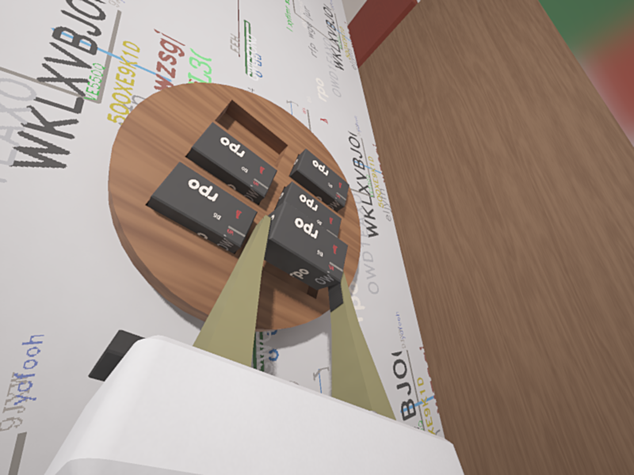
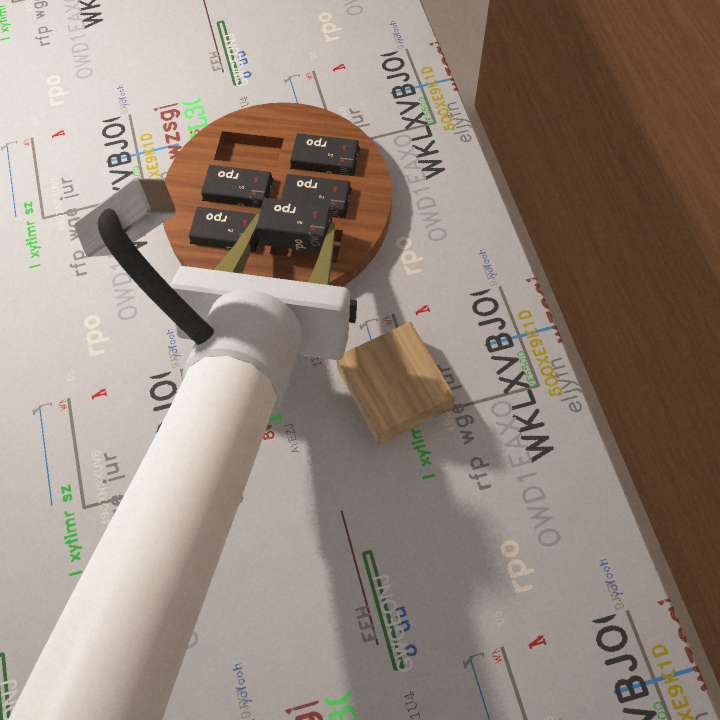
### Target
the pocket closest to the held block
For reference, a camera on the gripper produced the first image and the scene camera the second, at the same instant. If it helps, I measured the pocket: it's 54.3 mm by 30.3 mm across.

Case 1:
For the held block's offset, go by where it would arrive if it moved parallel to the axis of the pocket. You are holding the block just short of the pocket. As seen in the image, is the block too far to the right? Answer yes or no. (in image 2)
No

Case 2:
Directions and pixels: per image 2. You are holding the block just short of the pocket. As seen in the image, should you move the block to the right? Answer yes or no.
Yes

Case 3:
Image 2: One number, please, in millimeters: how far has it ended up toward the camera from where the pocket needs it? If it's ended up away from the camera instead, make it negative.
-2 mm

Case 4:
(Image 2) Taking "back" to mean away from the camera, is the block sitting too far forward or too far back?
too far back

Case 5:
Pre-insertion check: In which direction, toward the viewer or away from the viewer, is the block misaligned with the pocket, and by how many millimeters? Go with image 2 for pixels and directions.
Away from the viewer, 2 mm
